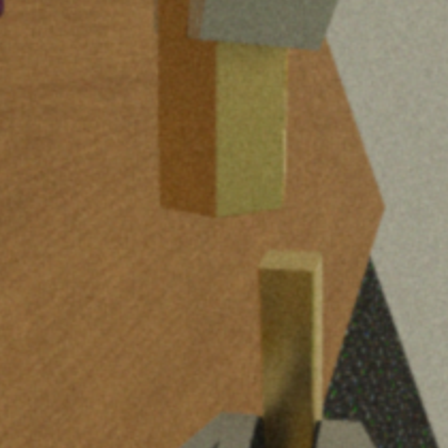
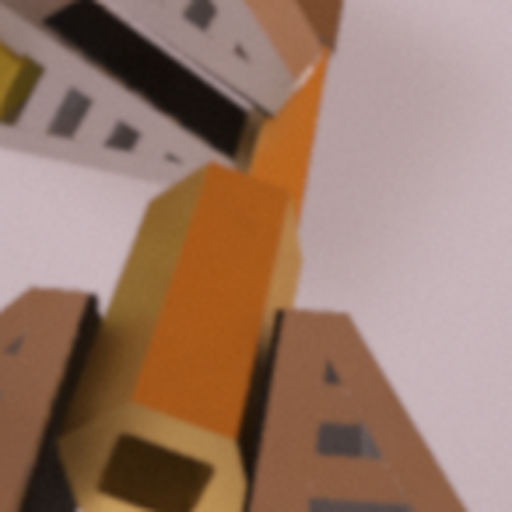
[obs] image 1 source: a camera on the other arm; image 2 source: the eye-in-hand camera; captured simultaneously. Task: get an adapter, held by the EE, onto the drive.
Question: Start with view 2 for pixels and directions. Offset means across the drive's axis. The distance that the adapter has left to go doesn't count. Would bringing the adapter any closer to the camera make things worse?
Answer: Yes
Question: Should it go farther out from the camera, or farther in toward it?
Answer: Farther out from the camera, 7.2 mm.
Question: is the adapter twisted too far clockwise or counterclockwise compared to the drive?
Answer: counterclockwise
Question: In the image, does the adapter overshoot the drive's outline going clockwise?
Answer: No.
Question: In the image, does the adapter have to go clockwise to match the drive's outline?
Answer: Yes.
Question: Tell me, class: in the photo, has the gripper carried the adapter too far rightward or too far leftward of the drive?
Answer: It has carried it too far leftward.
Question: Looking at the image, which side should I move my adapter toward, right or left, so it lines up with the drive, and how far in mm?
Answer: Right, 2.6 mm
